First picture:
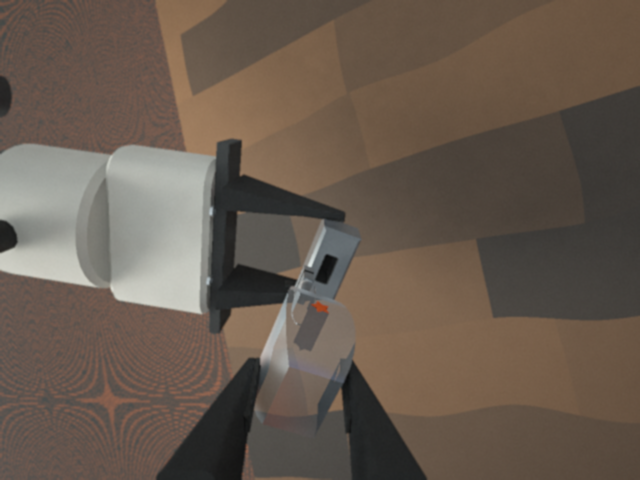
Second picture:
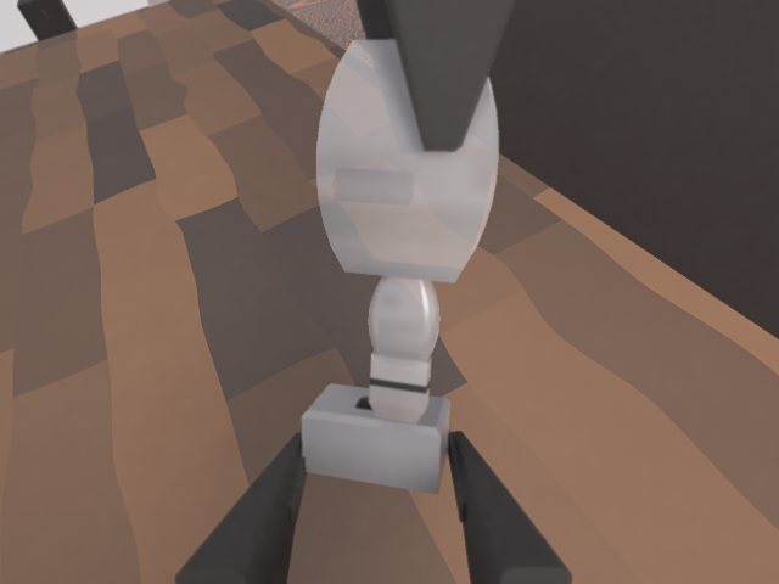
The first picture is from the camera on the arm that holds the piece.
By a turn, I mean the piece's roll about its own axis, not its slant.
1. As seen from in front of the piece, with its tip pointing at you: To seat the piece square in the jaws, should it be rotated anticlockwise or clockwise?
Clockwise
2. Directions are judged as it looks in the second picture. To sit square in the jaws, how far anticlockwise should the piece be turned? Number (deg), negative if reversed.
20.9
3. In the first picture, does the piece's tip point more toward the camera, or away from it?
Away
